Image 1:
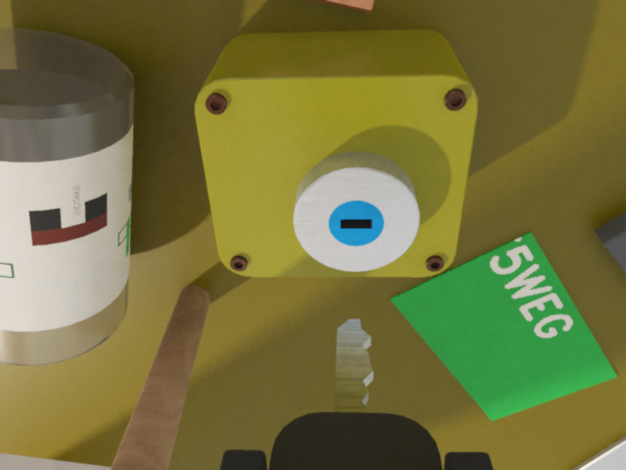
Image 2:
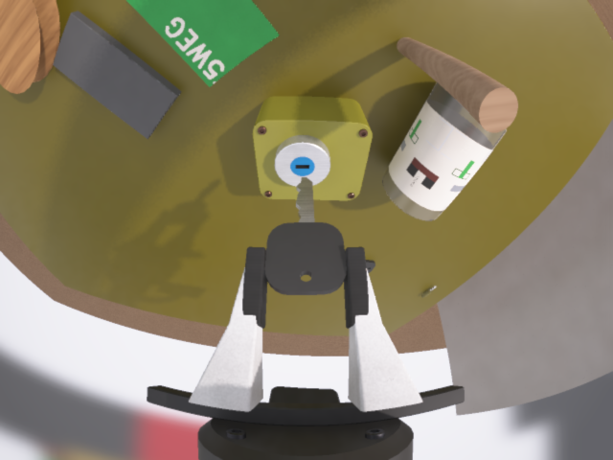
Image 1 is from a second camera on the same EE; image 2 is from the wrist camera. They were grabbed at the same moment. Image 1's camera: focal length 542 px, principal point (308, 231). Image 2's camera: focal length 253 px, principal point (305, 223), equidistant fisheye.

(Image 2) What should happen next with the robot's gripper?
Swing the grasped object's back end 4° toward the camera, pivoting on its tip. Shift the grasped object 0.8 mm left and 10.2 mm away from the camera. Then slide it straight in.
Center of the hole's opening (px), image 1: (356, 223)
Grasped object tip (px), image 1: (354, 323)
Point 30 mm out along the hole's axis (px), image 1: (360, 311)
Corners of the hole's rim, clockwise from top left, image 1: (340, 219), (372, 219), (371, 228), (340, 228)
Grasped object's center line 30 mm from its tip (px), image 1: (354, 442)
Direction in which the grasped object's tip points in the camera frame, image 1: [0.07, -0.53, 0.85]
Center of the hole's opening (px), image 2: (302, 166)
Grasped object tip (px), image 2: (304, 179)
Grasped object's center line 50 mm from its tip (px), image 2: (306, 286)
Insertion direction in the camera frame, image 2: [0.00, -0.76, 0.65]
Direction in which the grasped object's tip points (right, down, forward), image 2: [-0.02, -0.80, 0.60]
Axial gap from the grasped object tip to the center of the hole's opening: 22.8 mm
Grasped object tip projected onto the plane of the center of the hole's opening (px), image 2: (304, 150)
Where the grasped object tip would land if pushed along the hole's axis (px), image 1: (352, 257)
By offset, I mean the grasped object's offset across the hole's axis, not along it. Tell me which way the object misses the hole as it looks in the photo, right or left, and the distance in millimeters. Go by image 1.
Left, 1.2 millimeters
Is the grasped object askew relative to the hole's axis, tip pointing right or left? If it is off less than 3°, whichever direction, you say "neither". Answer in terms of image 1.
neither
